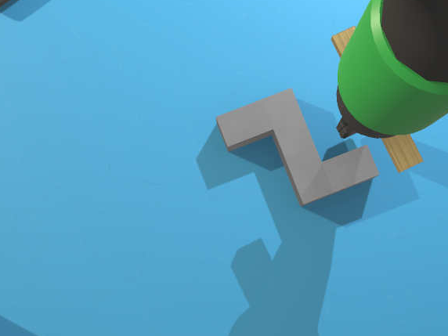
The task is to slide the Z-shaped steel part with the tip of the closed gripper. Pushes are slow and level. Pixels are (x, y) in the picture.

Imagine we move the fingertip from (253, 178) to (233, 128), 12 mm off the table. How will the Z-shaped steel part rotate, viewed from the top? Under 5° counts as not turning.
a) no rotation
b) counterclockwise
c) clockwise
c
